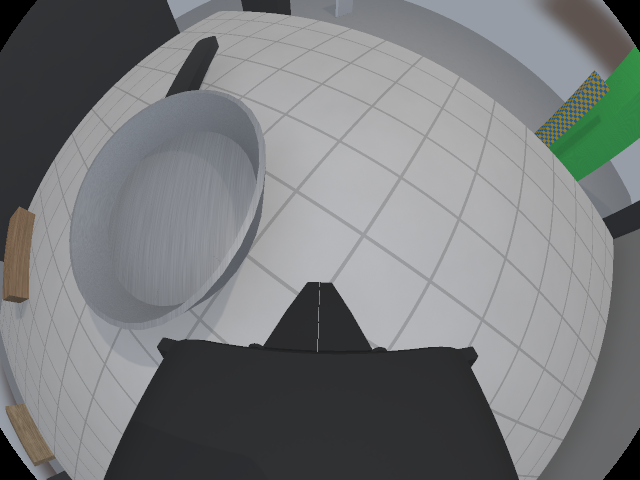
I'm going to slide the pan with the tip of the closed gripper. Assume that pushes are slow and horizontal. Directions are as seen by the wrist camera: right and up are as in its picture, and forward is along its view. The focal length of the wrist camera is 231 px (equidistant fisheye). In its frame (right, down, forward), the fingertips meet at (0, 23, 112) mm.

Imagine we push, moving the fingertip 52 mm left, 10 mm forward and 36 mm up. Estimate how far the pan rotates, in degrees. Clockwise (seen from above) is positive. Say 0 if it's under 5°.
0

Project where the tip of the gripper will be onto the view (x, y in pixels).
(226, 217)
